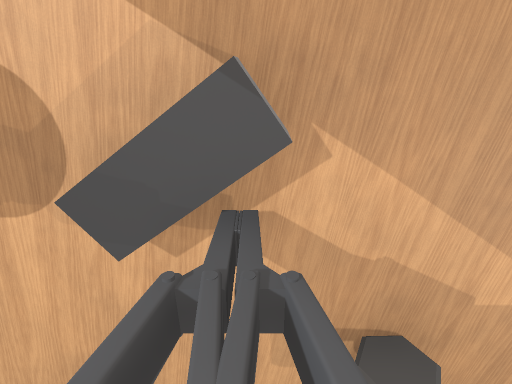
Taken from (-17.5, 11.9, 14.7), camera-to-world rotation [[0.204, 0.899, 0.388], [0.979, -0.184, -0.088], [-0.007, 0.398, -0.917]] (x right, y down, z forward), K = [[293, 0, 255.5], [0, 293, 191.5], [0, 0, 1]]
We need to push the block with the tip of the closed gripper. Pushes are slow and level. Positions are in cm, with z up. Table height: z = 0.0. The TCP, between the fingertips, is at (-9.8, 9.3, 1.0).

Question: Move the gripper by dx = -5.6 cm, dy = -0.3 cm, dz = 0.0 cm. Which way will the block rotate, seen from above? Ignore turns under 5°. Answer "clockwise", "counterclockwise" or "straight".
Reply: counterclockwise
